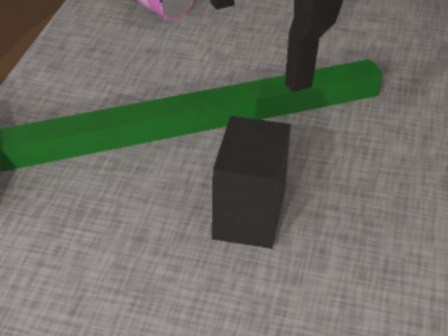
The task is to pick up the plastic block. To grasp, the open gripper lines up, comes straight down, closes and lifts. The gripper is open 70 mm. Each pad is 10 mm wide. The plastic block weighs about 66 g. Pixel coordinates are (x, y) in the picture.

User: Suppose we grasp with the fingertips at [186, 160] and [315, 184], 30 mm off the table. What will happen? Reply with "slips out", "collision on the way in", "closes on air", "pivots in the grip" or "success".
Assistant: success
